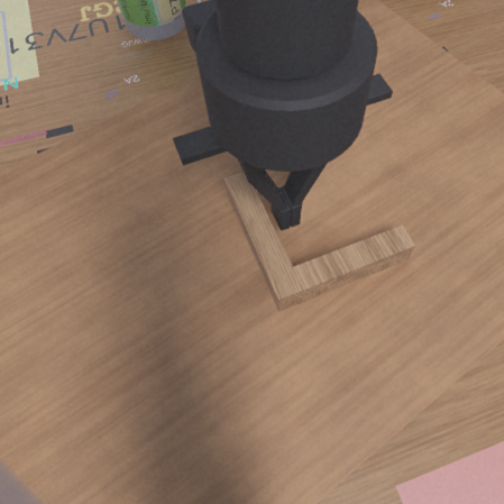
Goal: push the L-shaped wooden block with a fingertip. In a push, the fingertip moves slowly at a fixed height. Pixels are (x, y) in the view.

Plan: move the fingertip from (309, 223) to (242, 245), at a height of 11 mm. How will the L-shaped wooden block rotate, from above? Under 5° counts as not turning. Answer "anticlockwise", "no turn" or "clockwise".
anticlockwise
